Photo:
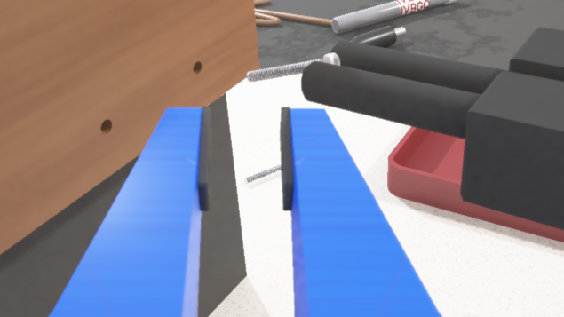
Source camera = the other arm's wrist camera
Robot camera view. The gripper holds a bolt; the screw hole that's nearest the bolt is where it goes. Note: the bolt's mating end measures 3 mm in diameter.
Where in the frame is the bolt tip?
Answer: [249, 77]
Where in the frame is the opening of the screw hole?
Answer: [197, 67]
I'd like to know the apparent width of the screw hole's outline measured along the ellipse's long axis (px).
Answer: 13 px
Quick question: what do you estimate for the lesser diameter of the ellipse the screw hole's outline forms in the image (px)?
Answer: 8 px
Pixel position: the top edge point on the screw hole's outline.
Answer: [199, 61]
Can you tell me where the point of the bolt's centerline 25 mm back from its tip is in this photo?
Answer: [335, 62]
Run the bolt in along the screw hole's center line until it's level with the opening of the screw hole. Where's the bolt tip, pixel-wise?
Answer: [195, 64]
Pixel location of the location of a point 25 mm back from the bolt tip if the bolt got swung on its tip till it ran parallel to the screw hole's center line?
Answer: [333, 96]
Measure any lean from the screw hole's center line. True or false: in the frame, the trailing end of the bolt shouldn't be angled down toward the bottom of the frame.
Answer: False
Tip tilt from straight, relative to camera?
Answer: 2° away from the camera.
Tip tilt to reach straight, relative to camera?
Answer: 2° toward the camera.
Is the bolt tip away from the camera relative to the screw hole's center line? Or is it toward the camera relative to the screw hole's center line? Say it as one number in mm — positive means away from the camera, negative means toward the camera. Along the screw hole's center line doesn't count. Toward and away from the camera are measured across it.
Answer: -1.5
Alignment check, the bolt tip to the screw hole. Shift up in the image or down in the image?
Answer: Down
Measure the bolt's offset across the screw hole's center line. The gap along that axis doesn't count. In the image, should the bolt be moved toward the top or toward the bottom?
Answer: Bottom
